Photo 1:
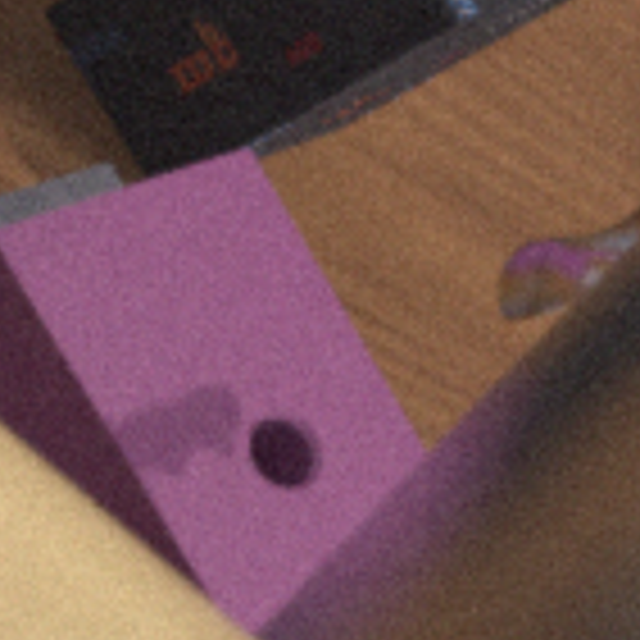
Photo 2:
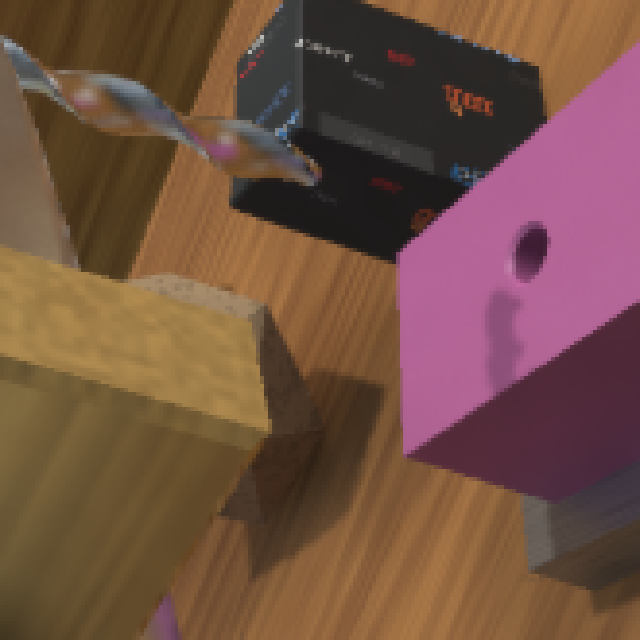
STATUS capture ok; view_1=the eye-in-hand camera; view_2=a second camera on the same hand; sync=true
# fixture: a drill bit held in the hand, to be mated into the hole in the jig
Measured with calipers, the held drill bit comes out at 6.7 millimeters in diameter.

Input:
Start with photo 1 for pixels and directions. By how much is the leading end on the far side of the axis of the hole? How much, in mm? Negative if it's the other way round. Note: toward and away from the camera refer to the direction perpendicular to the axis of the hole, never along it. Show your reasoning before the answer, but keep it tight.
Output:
Photo 1: leading end at (510, 291), hole at (285, 450)
Photo 2: leading end at (309, 172), hole at (526, 253)
Let g be the gap along the axis, d the offset away from photo 1's camera, and s the offset downward in photo 1
s ≈ -3.7 mm
In photo 1 it looks 22.0 mm out along the axis: 0.72 g + 0.69 d + 0.01 s = 22.0
In photo 2 it looks -0.6 mm across the axis (down is positive): -0.78 d - 0.63 s = -0.6
Solving: g = 27.0 mm, d = 3.8 mm
Answer: 3.8
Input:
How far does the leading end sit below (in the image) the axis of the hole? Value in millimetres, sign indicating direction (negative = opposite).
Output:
-3.7
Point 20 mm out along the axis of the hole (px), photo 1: (447, 368)
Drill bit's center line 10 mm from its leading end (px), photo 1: (595, 251)
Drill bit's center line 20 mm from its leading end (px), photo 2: (157, 119)
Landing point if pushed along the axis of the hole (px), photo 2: (505, 240)
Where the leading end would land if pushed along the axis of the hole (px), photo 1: (294, 402)
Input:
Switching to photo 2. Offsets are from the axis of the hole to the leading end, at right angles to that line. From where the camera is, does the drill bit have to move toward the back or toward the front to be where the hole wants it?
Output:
front
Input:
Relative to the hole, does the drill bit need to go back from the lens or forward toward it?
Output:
Forward toward the lens, 5.2 mm.
